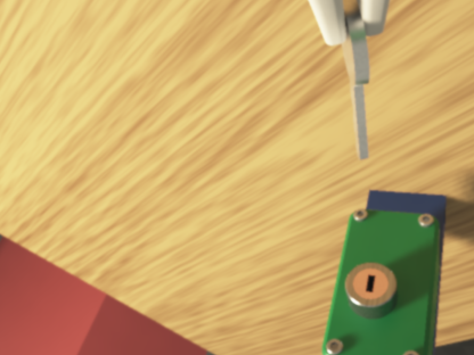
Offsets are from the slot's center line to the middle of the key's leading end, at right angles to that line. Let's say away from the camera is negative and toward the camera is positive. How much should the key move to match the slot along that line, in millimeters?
-1 mm
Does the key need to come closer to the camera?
No.
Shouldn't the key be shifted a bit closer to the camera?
No
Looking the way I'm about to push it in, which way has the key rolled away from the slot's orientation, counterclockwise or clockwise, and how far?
Counterclockwise, 21°.
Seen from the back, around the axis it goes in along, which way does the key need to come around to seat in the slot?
Clockwise
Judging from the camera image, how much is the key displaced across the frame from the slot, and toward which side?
4 mm toward the right
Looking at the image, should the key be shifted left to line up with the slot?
Yes
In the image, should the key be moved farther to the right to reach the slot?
No
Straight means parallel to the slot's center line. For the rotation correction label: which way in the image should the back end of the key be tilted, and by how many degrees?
Left, 2°
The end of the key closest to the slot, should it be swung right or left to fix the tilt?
It should be swung right.
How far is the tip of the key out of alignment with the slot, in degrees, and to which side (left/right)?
2 degrees, left
